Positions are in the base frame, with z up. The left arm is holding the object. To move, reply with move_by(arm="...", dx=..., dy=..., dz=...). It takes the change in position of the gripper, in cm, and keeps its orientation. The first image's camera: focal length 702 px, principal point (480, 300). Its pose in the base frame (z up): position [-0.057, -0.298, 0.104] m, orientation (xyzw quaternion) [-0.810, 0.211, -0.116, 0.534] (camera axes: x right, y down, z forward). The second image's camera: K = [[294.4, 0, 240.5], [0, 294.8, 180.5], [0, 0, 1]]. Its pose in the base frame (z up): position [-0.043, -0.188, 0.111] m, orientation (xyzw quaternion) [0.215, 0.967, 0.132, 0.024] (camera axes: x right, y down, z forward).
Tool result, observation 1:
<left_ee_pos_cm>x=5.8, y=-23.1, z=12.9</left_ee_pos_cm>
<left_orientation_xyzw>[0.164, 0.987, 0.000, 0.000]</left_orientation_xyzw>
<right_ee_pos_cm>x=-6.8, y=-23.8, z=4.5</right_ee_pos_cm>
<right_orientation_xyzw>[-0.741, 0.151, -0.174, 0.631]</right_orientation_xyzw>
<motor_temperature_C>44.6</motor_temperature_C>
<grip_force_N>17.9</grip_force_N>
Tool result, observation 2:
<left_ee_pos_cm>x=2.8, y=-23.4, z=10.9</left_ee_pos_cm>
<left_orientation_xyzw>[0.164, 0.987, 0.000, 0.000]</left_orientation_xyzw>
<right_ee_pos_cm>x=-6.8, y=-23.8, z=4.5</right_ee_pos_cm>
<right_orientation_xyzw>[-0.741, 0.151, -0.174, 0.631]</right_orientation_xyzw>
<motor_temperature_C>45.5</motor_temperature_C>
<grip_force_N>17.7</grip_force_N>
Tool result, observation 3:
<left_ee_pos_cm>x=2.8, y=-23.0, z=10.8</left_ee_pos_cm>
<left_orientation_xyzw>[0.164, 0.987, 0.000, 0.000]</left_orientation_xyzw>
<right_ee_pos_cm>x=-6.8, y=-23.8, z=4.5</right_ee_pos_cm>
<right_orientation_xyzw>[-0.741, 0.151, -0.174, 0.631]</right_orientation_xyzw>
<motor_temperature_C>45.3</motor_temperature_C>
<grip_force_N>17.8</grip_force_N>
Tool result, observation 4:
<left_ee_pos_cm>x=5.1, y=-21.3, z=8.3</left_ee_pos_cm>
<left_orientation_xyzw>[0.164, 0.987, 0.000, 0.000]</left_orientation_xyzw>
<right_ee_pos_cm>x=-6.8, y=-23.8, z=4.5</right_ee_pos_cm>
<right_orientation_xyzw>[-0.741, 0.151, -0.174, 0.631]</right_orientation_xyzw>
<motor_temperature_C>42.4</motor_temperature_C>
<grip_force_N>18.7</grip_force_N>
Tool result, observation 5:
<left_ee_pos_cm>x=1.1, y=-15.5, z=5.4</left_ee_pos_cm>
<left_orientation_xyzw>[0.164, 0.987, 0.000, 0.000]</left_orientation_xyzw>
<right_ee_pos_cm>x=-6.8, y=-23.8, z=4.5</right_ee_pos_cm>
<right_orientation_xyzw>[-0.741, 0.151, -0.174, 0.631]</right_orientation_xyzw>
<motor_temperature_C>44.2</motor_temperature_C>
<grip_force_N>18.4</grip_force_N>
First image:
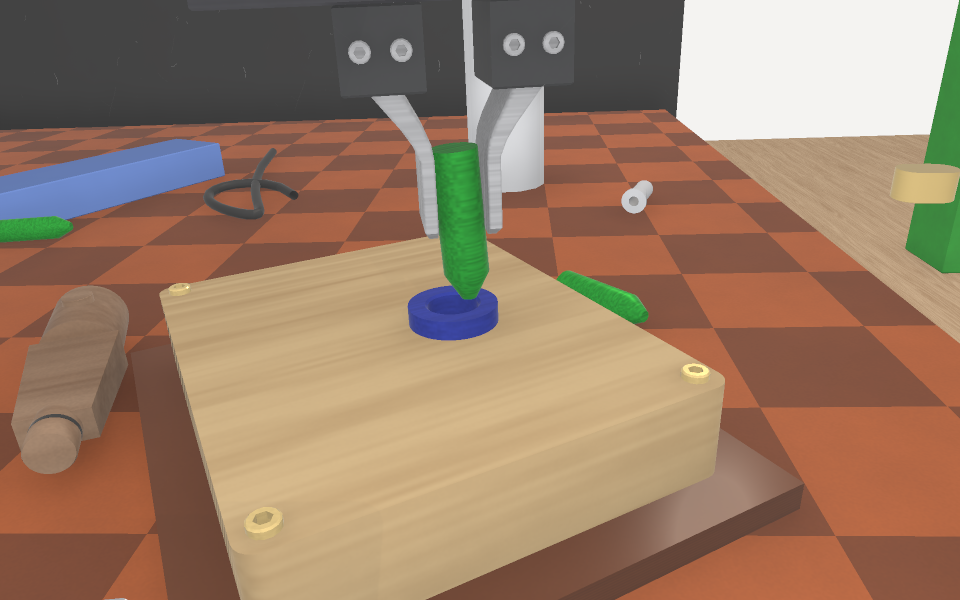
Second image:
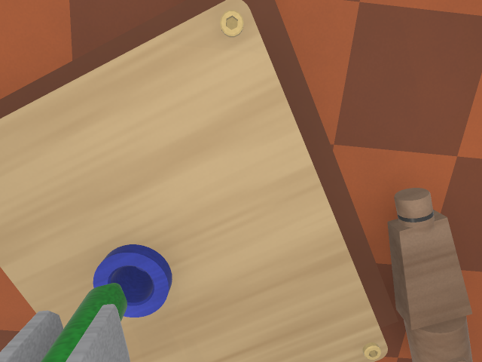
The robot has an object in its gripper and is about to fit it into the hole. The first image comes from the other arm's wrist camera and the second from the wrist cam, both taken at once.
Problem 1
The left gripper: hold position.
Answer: move_by(arm="left", dx=0.0, dy=0.0, dz=0.0)

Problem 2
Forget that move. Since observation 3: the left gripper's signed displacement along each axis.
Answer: x=-1.7, y=7.5, z=-5.4

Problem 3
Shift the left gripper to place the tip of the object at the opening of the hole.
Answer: move_by(arm="left", dx=-0.4, dy=0.2, dz=-0.2)
